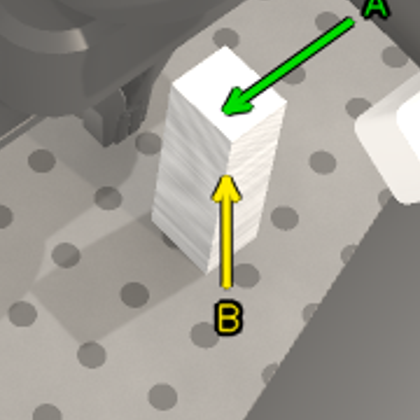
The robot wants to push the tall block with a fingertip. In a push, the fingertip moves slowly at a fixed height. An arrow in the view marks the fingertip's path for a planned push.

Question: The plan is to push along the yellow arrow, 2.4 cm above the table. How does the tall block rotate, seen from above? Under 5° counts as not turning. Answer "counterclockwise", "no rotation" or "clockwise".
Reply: counterclockwise
